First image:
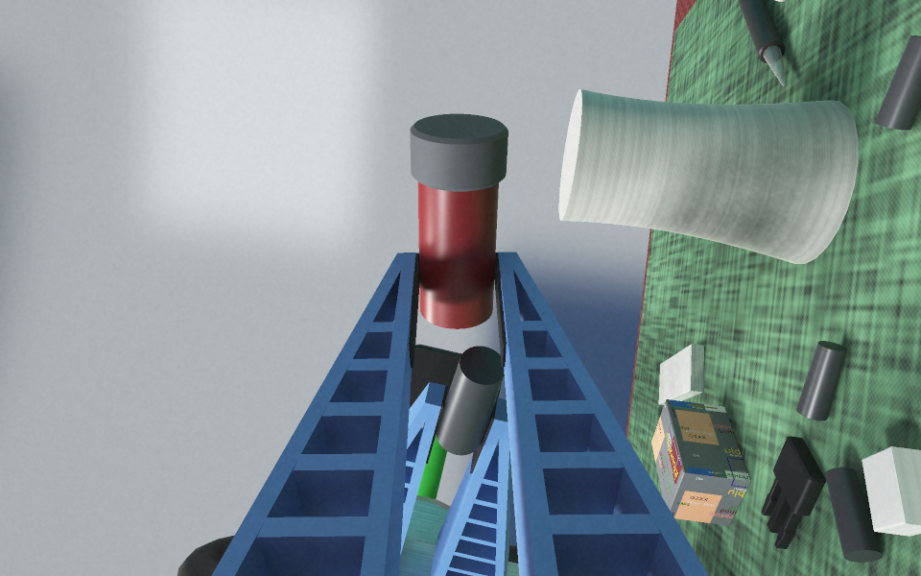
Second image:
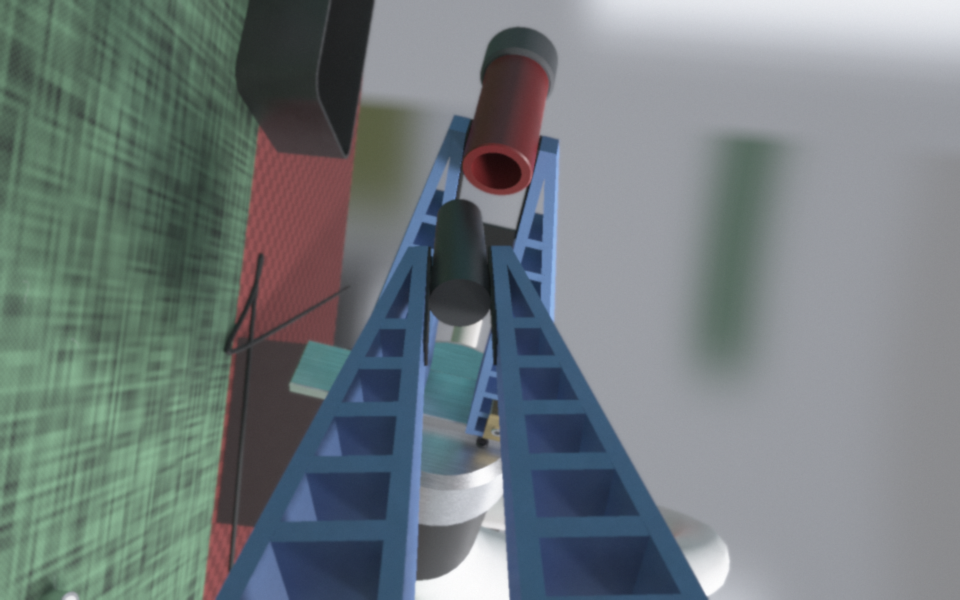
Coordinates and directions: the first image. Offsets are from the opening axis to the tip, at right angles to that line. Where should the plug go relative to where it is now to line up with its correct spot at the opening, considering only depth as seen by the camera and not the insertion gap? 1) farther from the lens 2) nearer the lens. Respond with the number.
1
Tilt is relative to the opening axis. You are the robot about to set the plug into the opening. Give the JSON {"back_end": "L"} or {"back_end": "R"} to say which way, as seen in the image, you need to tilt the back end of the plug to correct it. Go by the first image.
{"back_end": "R"}
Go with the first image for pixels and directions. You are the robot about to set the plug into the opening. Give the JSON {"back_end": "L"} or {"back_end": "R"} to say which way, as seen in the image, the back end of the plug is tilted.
{"back_end": "L"}
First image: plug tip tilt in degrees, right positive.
9
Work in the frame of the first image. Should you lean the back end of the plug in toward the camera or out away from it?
toward
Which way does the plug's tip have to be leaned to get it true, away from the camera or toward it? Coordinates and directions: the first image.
Away
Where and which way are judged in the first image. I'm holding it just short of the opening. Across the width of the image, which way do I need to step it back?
To the left.
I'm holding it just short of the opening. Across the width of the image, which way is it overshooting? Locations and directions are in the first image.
To the right.
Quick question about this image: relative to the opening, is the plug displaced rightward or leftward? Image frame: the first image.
It's displaced rightward.
